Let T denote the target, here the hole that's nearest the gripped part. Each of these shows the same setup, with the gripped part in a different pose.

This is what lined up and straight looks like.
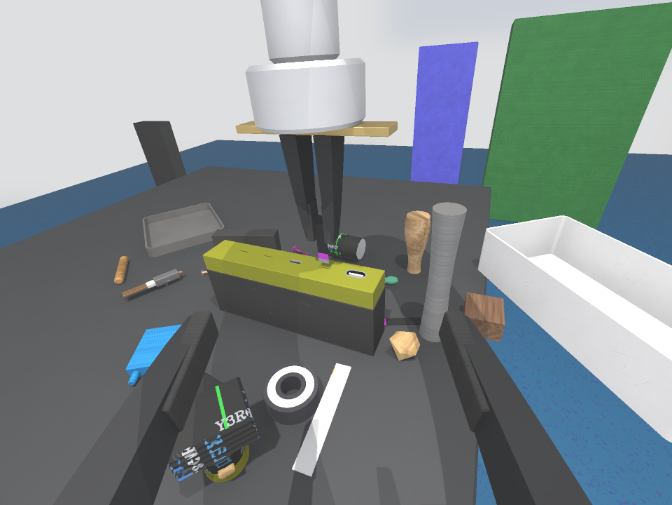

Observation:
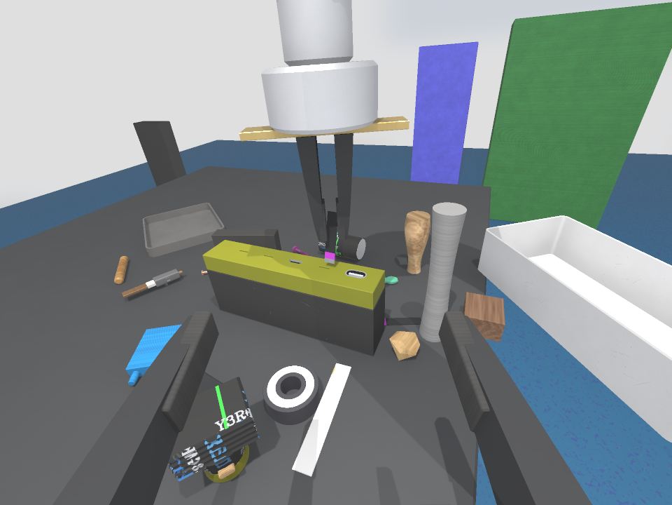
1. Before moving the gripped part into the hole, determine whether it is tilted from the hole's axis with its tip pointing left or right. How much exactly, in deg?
9° left

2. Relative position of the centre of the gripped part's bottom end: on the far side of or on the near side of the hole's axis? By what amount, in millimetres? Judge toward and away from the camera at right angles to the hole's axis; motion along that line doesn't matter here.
1 mm to the near side

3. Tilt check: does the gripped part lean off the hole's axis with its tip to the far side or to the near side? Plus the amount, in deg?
14° to the near side

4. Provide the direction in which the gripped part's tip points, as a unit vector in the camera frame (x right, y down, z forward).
[-0.07, 0.95, 0.30]

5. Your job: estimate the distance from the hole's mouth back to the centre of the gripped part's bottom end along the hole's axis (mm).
5

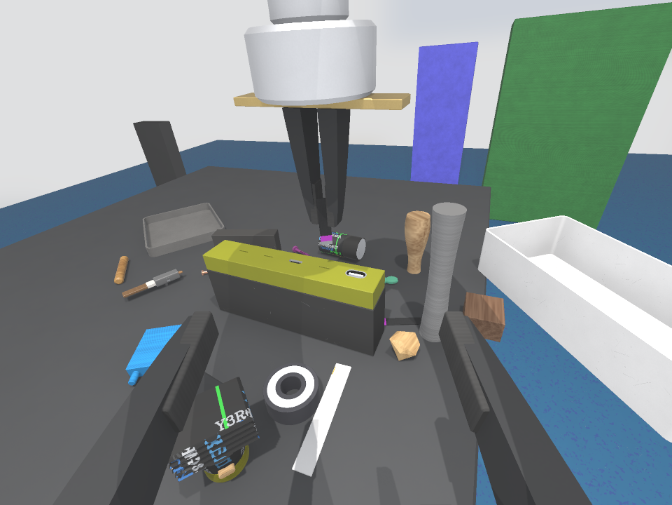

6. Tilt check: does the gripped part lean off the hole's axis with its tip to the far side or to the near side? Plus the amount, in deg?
10° to the far side

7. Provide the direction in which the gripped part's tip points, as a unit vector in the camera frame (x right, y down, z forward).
[0.05, 0.75, 0.66]

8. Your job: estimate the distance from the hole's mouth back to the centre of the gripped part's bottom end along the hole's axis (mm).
25

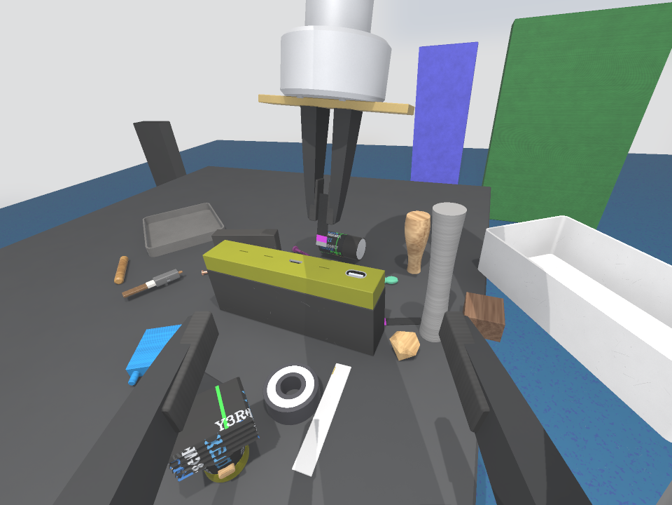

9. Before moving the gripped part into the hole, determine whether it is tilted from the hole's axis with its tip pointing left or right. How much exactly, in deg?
9° left

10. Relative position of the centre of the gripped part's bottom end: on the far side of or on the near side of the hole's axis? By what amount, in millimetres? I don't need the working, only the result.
4 mm to the far side

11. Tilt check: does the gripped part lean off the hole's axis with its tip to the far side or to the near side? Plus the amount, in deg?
8° to the near side

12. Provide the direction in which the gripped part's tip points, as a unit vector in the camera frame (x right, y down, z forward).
[-0.09, 0.92, 0.39]

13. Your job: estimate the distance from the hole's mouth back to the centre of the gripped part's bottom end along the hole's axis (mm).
21

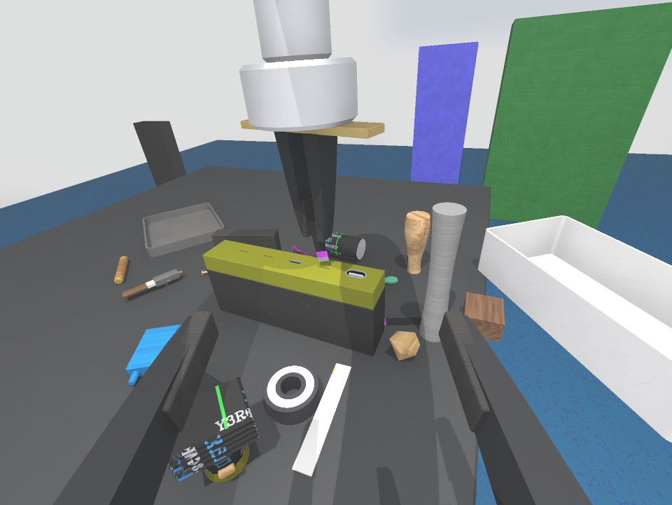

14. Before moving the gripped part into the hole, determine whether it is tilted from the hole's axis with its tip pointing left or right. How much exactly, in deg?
8° right

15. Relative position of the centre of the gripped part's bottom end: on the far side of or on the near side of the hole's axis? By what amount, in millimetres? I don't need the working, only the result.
0 mm

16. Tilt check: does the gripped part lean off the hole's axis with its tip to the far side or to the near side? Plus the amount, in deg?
11° to the near side

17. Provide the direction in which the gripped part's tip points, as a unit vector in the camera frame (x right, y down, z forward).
[0.22, 0.91, 0.36]

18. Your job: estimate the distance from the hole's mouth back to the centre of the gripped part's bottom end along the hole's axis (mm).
7
